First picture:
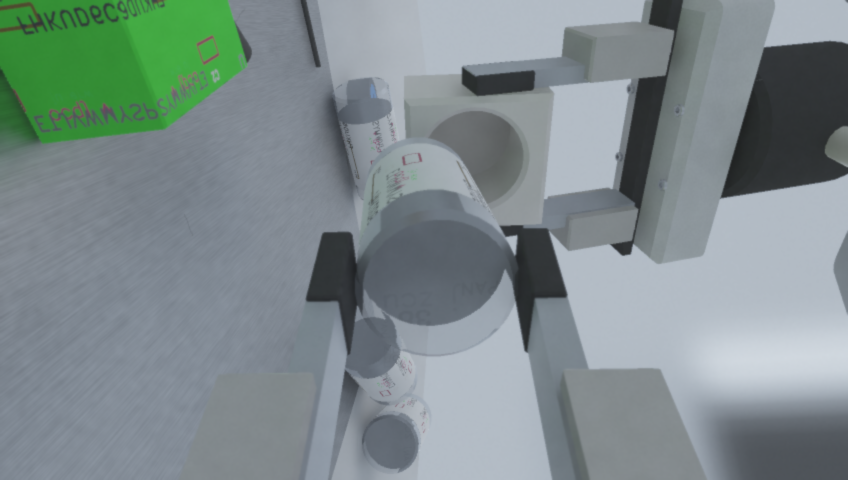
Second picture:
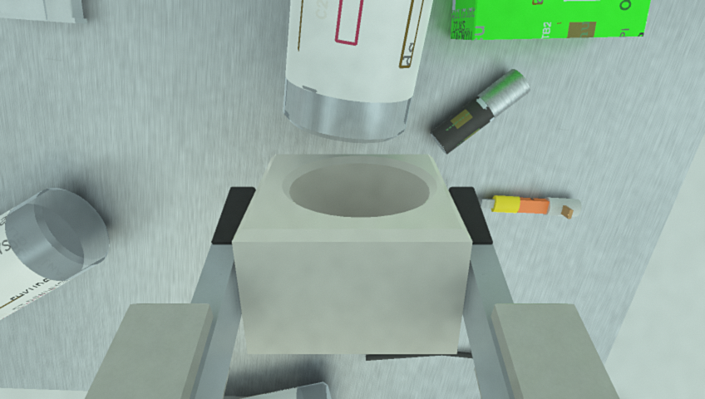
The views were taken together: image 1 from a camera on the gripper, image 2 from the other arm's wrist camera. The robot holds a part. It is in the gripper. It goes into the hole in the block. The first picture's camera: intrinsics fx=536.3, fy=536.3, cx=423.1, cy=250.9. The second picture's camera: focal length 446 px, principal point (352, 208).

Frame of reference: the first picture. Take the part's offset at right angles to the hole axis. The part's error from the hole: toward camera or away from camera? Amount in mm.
Away from camera, 1.6 mm.
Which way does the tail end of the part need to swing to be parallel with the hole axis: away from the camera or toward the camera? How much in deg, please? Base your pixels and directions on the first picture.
8° away
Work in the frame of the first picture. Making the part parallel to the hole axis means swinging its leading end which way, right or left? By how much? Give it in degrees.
4° right
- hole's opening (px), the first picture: (473, 163)
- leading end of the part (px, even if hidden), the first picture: (417, 188)
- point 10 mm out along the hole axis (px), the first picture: (475, 172)
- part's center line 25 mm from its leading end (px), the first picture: (421, 208)
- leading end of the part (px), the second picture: (344, 122)
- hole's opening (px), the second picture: (359, 181)
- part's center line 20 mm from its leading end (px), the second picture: (352, 61)
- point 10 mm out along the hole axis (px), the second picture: (359, 150)
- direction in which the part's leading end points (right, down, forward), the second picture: [-0.14, 0.86, 0.48]
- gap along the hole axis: 11.9 mm
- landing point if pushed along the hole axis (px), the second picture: (344, 155)
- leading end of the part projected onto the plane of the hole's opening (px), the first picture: (417, 176)
